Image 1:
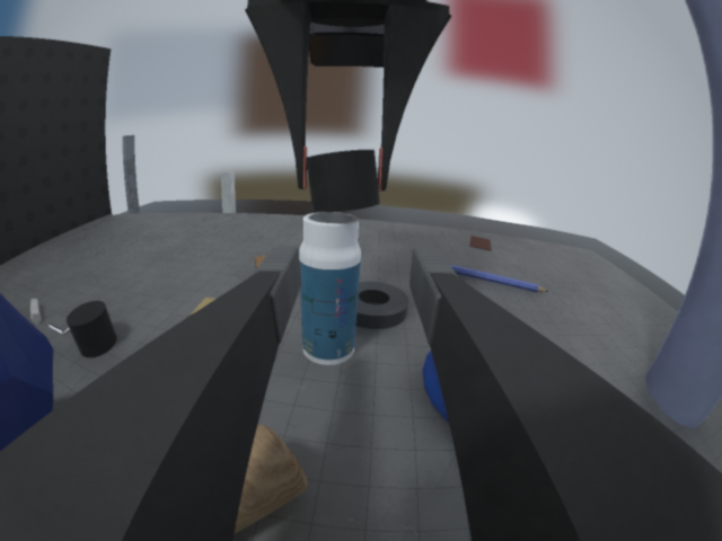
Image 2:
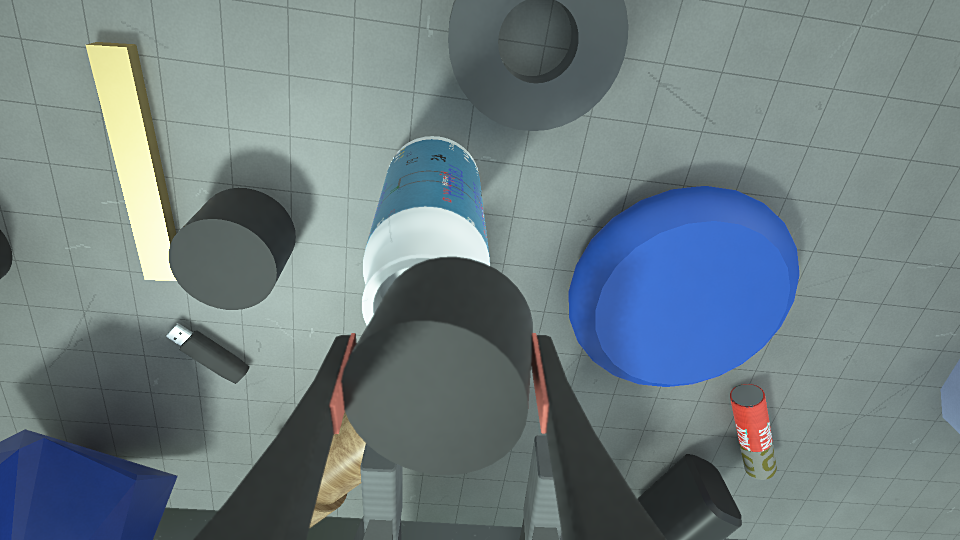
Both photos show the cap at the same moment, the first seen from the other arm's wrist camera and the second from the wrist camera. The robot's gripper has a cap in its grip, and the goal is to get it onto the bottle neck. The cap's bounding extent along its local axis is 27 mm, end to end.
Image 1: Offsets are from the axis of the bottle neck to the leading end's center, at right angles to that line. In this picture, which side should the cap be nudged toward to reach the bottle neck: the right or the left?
It should be nudged toward the left.
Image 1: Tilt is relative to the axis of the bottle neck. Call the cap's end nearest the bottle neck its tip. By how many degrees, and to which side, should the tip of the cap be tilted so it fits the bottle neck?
9.3° to the left
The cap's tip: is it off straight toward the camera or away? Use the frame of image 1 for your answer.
Toward, by 4.1°.
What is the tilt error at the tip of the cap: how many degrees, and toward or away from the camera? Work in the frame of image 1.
4.1° toward the camera
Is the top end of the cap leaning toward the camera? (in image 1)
No
